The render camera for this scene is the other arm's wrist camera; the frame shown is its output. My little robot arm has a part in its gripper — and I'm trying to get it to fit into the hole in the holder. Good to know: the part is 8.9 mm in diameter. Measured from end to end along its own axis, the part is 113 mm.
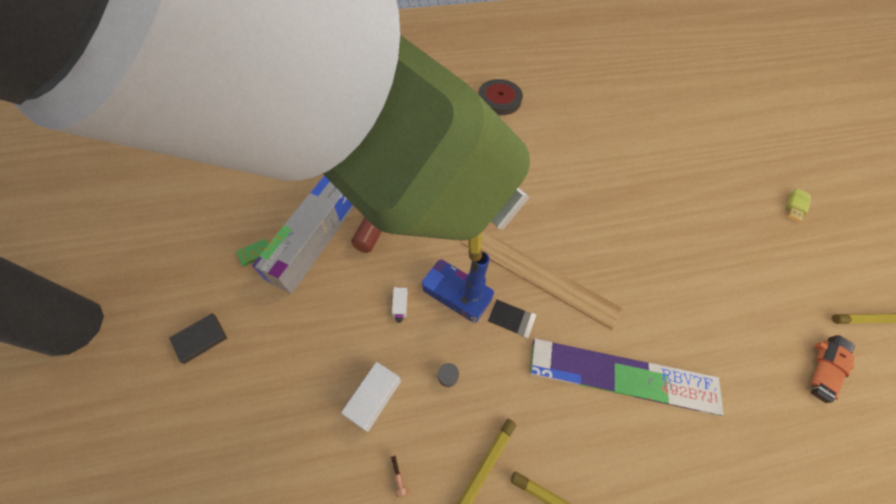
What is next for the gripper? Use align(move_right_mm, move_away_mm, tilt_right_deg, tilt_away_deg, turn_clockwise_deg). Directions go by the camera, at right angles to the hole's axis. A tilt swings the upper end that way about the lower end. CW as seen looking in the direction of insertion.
align(4.6, 6.4, 6, 0, 0)

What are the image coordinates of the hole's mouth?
[481, 258]

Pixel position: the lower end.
[475, 256]

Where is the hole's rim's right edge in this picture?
[488, 259]

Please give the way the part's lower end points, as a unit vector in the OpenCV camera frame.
[0.08, 0.49, 0.87]

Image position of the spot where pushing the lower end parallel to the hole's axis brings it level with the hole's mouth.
[473, 264]
